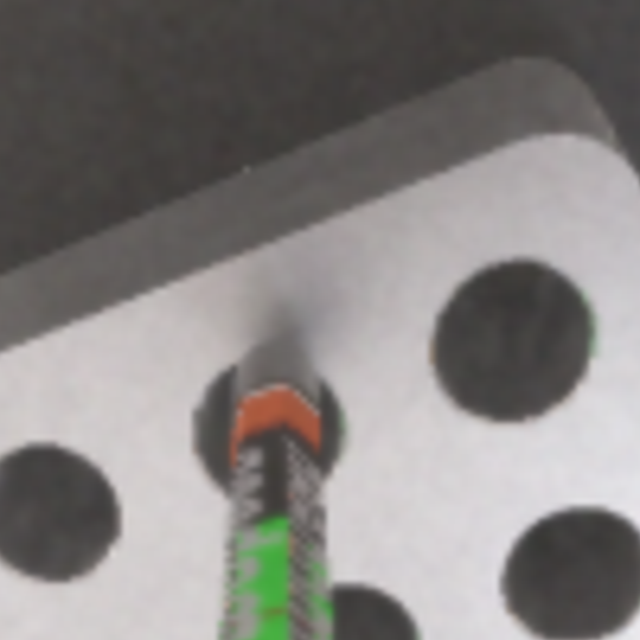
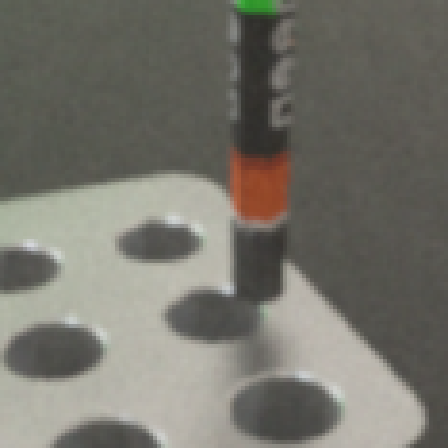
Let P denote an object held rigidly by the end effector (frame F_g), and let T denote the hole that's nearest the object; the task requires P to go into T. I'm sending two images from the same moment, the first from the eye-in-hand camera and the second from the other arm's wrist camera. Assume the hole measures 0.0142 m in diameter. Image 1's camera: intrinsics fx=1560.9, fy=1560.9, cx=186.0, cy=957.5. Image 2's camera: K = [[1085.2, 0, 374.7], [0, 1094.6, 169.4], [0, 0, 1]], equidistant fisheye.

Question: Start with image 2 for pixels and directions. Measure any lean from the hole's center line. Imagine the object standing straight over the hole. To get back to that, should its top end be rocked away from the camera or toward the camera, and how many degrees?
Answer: Away from the camera, 4 degrees.
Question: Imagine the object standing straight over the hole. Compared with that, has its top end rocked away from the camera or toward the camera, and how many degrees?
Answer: Toward the camera, 4 degrees.
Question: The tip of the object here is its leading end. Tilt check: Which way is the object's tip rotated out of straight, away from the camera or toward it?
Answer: The tip is rotated 4° away from the camera.
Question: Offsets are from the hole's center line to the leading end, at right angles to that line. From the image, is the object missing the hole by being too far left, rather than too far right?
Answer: No
